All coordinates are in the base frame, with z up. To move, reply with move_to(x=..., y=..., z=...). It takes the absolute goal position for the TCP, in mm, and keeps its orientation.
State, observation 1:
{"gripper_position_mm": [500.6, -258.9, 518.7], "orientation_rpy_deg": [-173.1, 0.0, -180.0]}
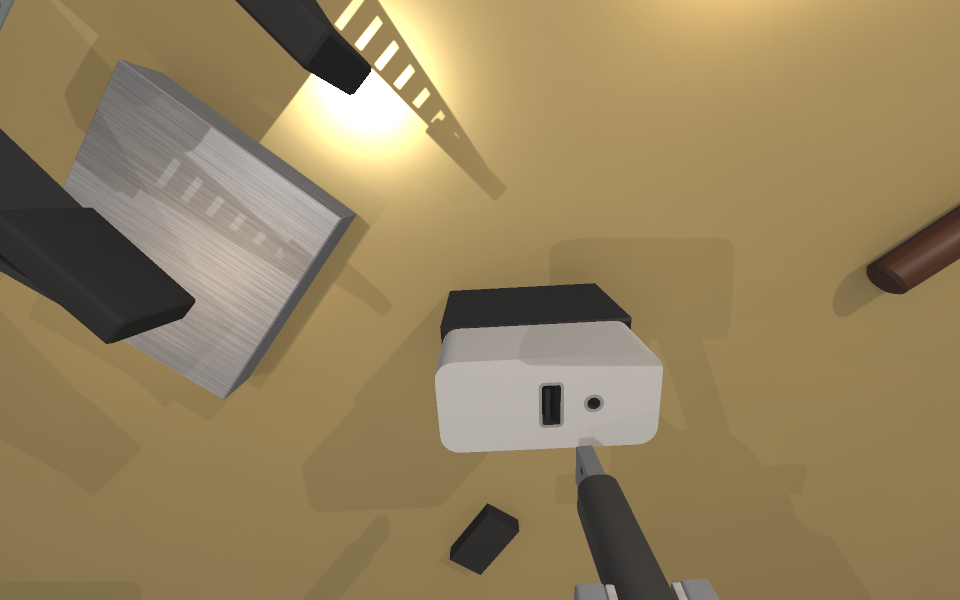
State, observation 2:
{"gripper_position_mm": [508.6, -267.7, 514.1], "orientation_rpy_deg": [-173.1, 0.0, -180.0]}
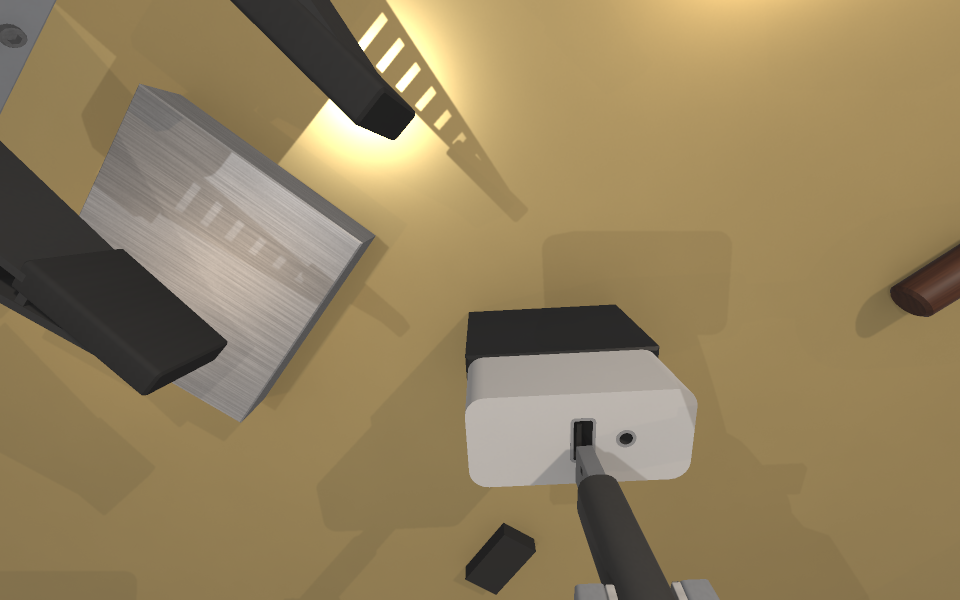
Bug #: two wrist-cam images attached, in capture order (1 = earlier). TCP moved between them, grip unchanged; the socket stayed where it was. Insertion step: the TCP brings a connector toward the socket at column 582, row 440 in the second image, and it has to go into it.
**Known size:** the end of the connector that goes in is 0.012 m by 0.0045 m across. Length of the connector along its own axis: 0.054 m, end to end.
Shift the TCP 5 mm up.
move_to(x=508.6, y=-267.7, z=519.1)

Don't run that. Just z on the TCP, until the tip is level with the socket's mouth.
move_to(x=508.6, y=-267.7, z=512.1)
